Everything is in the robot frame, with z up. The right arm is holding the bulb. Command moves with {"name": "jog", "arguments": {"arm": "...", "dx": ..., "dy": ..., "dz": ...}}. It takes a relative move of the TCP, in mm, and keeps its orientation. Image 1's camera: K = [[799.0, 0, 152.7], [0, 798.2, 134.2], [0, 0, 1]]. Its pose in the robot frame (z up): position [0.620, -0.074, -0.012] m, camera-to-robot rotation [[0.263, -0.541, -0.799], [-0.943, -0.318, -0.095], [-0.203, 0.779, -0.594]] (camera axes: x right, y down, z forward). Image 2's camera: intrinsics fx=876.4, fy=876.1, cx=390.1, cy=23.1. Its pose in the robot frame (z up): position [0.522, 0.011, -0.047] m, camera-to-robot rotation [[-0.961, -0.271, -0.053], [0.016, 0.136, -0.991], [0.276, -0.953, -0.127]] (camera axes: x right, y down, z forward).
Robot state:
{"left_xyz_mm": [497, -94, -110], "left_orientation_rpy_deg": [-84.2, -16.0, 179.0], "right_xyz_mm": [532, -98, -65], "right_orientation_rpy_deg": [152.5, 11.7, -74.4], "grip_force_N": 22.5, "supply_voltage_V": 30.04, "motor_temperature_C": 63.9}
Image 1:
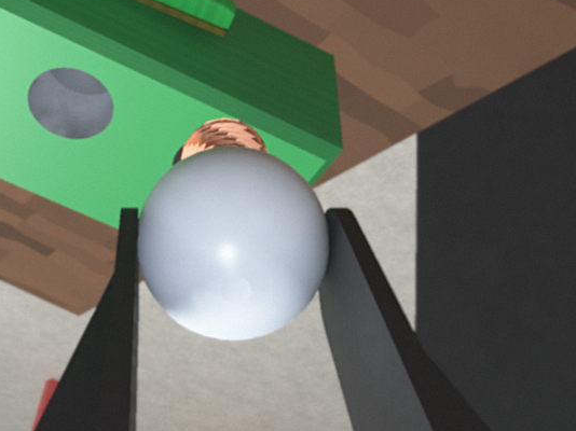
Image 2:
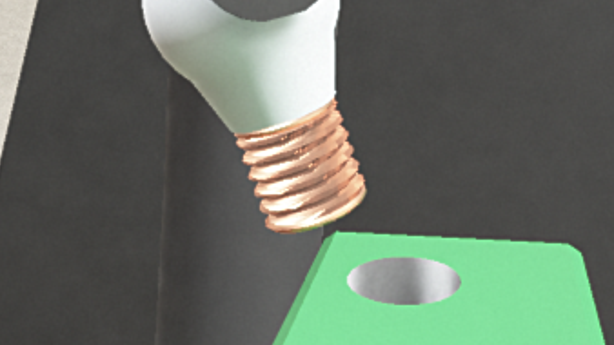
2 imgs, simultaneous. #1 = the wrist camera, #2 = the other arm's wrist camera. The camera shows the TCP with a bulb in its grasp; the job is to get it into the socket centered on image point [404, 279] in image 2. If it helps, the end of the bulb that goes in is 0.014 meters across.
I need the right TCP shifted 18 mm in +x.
{"name": "jog", "arguments": {"arm": "right", "dx": 18, "dy": 0, "dz": 0}}
